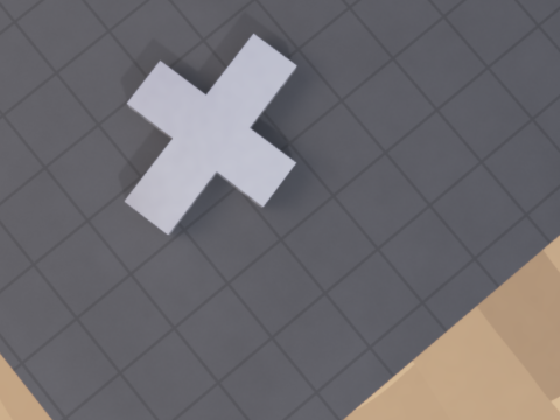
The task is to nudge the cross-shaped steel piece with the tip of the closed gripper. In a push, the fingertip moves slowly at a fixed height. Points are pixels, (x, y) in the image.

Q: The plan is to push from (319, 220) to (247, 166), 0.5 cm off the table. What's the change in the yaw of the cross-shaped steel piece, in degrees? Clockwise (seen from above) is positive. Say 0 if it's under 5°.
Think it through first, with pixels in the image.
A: In the image, it goes mostly left.
The center of mass is at (211, 134).
The push's line passes through the center of mass.
Pushing left, through the center of mass, slides it with almost no turn.
Answer: 0
